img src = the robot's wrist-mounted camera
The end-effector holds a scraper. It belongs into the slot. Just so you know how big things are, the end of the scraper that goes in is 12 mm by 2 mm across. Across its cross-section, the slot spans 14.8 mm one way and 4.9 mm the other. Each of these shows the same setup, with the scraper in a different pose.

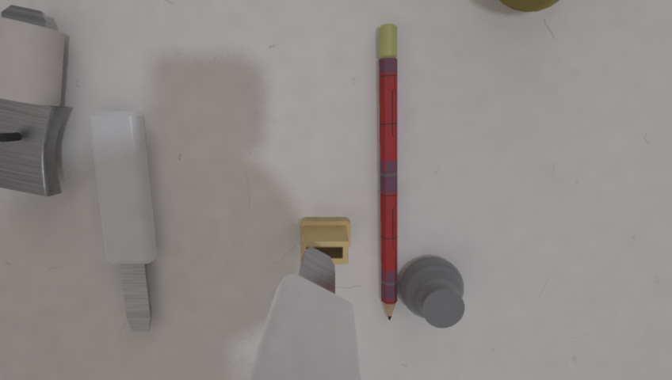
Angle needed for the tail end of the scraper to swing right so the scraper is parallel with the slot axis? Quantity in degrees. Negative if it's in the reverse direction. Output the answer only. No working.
0
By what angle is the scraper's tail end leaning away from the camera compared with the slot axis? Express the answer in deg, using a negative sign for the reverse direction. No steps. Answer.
0
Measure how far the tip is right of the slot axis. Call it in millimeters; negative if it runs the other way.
-2
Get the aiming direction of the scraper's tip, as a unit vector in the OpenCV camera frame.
[0.00, -0.19, 0.98]

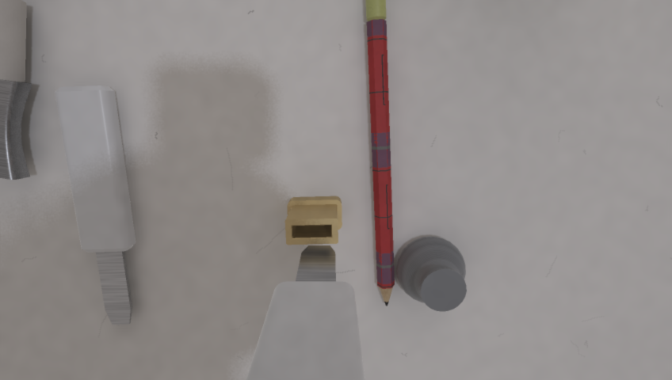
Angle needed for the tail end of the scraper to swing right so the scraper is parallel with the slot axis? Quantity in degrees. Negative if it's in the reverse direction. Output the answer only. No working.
0
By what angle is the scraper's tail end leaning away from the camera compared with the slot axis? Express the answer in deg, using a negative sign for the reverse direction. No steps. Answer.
1
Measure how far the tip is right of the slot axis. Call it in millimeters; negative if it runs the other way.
4
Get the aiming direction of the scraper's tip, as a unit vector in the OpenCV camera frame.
[0.00, -0.21, 0.98]
